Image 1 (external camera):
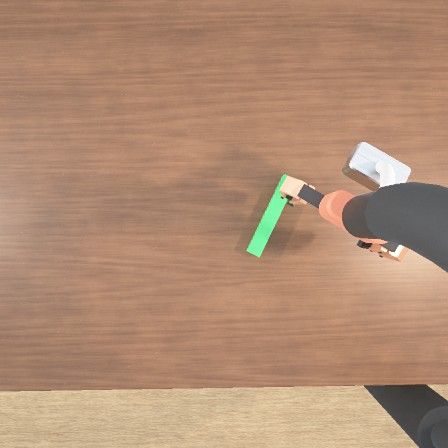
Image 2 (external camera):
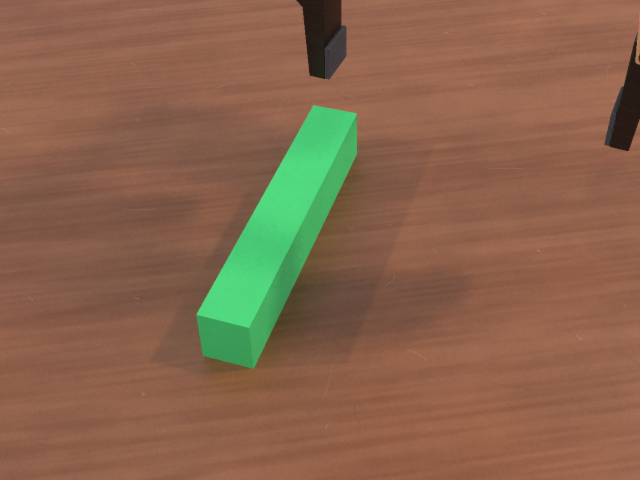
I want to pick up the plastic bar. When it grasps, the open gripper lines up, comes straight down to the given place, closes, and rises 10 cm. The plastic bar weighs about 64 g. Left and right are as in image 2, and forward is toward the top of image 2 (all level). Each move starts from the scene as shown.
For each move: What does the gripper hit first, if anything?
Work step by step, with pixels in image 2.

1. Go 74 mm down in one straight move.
Path of the gripper's tip: [467, 98] to [453, 237]
Height above the table: 78 mm to 4 mm
After 55 mm, a finger hits the plastic bar at [323, 181].
Answer: The plastic bar

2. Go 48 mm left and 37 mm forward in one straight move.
Path of the gripper's tip: [467, 98] to [339, 46]
Height above the table: 78 mm to 78 mm
Nothing is in the way.
Answer: Nothing

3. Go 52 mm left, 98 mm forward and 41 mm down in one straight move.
Path of the gripper's tip: [467, 98] to [331, 47]
Height above the table: 78 mm to 37 mm
Nothing is in the way.
Answer: Nothing
